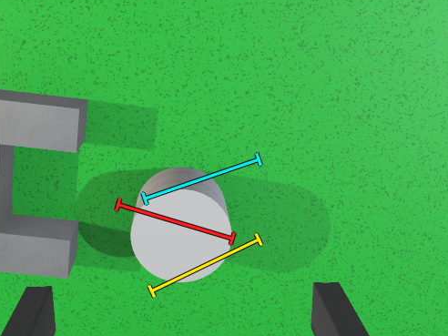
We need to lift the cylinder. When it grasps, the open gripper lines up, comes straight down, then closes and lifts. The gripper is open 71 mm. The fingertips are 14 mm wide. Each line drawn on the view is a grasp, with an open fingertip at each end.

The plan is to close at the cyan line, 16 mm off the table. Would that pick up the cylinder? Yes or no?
No
